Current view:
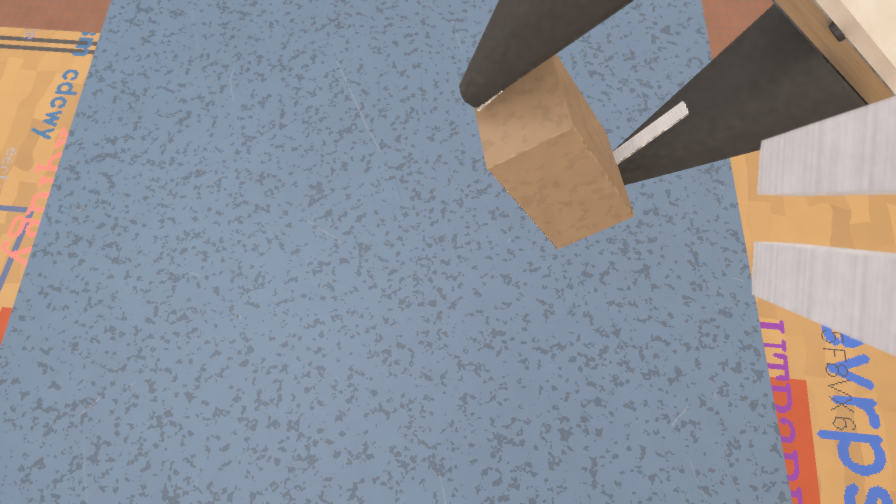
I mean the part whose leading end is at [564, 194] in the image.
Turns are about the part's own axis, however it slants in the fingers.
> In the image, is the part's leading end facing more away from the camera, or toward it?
Toward
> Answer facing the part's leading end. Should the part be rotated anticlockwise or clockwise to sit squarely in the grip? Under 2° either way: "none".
Anticlockwise
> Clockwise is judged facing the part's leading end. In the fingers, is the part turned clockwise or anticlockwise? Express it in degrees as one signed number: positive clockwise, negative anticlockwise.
16
